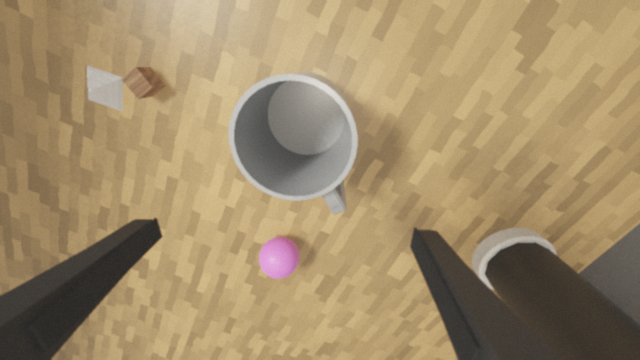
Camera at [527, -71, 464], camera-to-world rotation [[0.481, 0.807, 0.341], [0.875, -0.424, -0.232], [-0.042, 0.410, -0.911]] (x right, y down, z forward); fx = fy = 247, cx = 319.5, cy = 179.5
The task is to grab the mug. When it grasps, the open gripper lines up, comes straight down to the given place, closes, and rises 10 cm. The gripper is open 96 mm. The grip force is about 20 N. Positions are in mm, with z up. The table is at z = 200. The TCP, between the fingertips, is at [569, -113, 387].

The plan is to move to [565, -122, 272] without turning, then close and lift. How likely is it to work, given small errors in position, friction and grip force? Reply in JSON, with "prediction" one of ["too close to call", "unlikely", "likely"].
{"prediction": "likely"}
